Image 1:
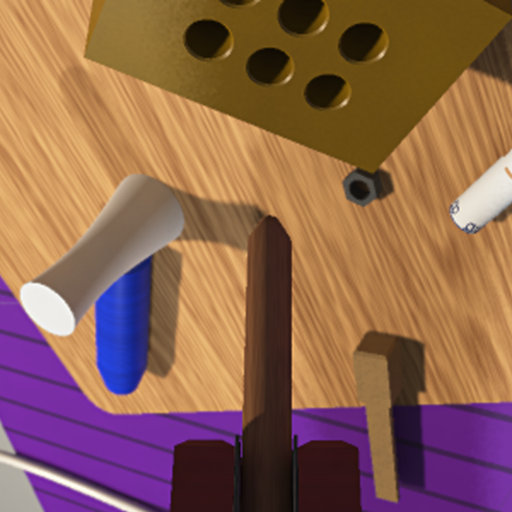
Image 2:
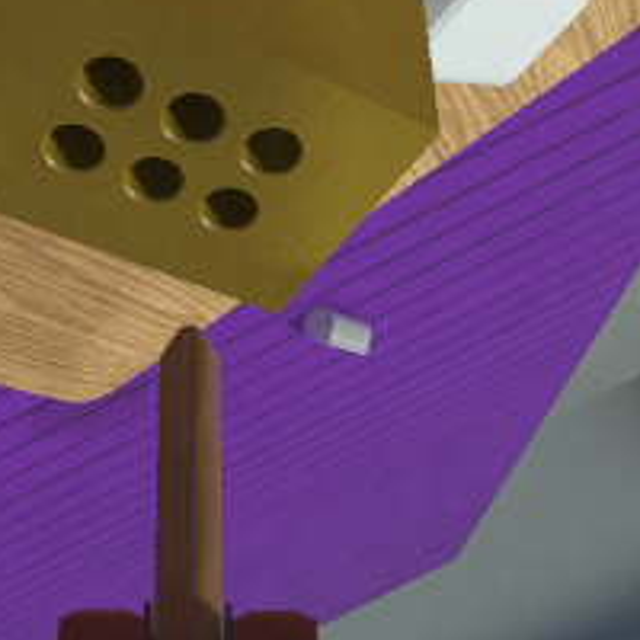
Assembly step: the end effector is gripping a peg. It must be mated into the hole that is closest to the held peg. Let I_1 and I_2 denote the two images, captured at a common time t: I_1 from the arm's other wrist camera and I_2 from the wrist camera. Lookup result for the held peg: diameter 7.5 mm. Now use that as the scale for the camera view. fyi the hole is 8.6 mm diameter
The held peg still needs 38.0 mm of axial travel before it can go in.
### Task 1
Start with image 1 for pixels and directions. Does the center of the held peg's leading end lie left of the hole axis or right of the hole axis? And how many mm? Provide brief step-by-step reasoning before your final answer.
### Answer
Tip at (269, 221), hole at (270, 67)
Gap along the axis ≈ 38.0 mm
Pushed straight in, it lands at (271, 67)
Its miss has a component of 1.2 px right
Scale that way ≈ 5.18 px/mm
Offset = 1.2 / 5.18 = 0.2 mm
Answer: 0.2 mm right

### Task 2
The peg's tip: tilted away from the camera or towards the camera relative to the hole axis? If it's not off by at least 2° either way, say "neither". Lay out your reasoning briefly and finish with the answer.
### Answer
Tip at (269, 221)
50 mm back along its center line: (266, 493)
If it were straight, that would be at (266, 493)
The difference has a component of 0.2 px away from the camera
At about 2.56 px/mm, that's 0.2 / 2.56 = 0.1 mm
Its tail end leans asin(0.1 / 50) = 0° that way
Answer: neither

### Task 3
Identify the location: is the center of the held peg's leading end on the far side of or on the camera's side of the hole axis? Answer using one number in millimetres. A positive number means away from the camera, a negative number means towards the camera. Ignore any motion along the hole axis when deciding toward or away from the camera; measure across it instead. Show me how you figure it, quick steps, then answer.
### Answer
Image 1: tip at (269, 221), hole at (270, 67)
Image 2: tip at (189, 332), hole at (193, 120)
Let g be the gap along the axis, d the offset away from image 1's camera, and s the offset to the right in image 1
s ≈ 0.2 mm
In image 1 it looks 24.4 mm out along the axis: 0.65 g + 0.76 d = 24.4
In image 2 it looks 25.3 mm out along the axis: 0.66 g - 0.75 d = 25.3
Solving: g = 37.9 mm, d = -0.3 mm
Answer: -0.3
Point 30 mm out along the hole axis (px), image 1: (268, 186)
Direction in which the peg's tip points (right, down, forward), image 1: [0.01, -0.89, 0.46]
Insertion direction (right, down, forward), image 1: [0.01, -0.89, 0.46]
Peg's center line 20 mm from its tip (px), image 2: (188, 465)
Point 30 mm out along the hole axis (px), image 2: (191, 283)
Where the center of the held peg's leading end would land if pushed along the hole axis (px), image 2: (191, 120)
